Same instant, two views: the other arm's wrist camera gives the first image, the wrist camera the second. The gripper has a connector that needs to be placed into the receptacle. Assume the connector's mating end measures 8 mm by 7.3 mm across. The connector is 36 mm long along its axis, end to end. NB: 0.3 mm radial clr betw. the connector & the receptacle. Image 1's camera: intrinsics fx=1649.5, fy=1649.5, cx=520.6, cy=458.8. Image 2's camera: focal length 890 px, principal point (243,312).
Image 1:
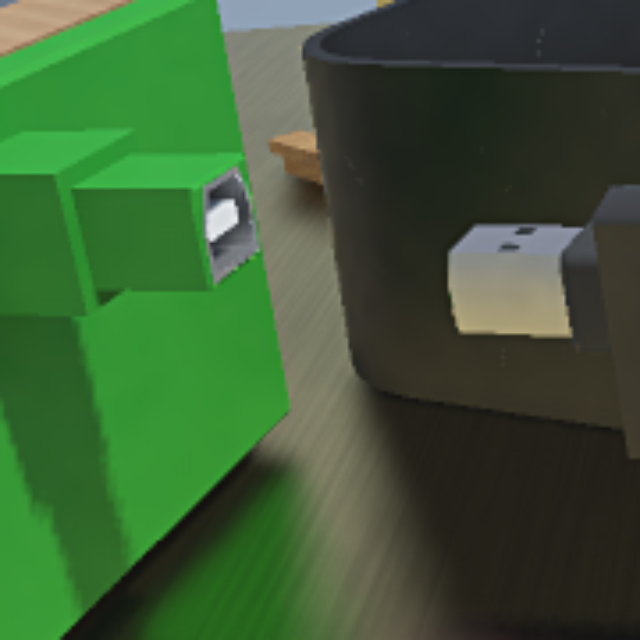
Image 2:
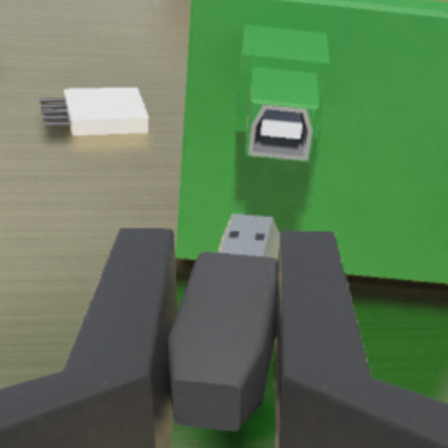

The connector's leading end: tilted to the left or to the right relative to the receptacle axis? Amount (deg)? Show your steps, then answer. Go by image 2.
Leading end at (252,237)
30 mm back along its center line: (215,370)
If it were straight, that would be at (247,381)
The difference has a component of 31.8 px to the left
At about 8.61 px/mm, that's 31.8 / 8.61 = 3.7 mm
Its rear end leans asin(3.7 / 30) = 7° that way, so its leading end points to the right
Final answer: right, 7 degrees
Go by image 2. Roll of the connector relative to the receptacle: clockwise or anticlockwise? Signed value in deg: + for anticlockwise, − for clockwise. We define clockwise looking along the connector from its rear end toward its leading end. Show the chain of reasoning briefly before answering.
Across its leading end, its midline runs from (224,234) to (280,239)
Matched to the receptacle, that would run from (225,232) to (280,241)
So it's rolled about 5° anticlockwise
Final answer: +5
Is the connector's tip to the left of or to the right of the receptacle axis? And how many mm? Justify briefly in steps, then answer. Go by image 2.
Leading end at (252,237), receptacle at (281,132)
Gap along the axis ≈ 25.6 mm
Pushed straight in, it lands at (255,150)
Its miss has a component of 25.7 px to the left
Scale that way ≈ 6.1 px/mm
Offset = 25.7 / 6.1 = 4.2 mm
Final answer: left, 4.2 mm
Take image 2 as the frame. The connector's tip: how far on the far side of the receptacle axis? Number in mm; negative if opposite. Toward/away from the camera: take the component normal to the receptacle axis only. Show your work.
Image 2: leading end at (252,237), receptacle at (281,132)
Image 1: leading end at (468,275), receptacle at (228,221)
Let g be the gap along the axis, d the offset away from image 2's camera, and s the offset to the right in image 2
s ≈ -4.2 mm
In image 2 it looks 14.5 mm out along the axis: 0.46 g + 0.89 d + 0.03 s = 14.5
In image 1 it looks 21.2 mm out along the axis: 0.88 g + 0.2 d + 0.44 s = 21.2
Solving: g = 25.4 mm, d = 3.3 mm
Final answer: +3.3
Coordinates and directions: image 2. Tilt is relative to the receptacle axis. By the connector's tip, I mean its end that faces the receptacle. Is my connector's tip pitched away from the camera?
Yes.
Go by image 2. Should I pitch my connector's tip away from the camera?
No.
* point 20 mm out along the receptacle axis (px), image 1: (421,222)
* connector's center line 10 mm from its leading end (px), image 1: (568,278)
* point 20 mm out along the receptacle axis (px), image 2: (282,197)
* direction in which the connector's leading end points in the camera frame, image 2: [0.15, -0.58, 0.80]
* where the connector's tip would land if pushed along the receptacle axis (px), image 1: (217,271)
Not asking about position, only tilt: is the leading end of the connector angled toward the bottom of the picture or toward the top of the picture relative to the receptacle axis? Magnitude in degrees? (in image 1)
up, 1 degree
